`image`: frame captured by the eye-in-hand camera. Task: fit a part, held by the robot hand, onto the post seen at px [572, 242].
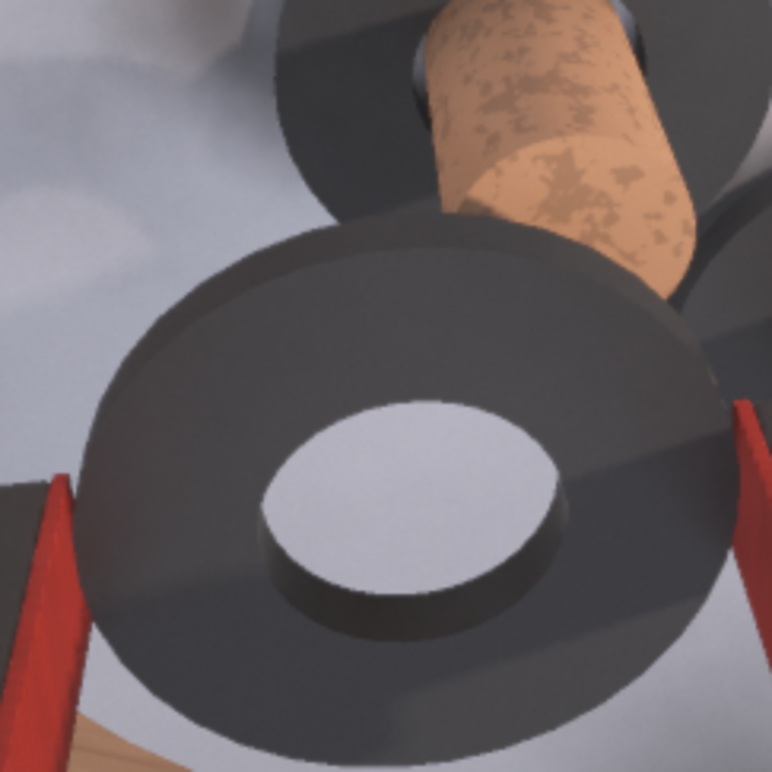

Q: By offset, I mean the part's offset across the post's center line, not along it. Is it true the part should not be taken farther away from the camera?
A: Yes

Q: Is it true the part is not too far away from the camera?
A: No

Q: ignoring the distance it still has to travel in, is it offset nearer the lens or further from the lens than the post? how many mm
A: further from the lens, 14 mm

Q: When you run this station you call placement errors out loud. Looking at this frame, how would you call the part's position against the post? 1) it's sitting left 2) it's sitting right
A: 1

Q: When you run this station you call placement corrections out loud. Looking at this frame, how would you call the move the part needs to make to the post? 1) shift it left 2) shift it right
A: 2

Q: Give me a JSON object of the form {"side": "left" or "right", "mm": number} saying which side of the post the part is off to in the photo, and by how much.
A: {"side": "left", "mm": 17}
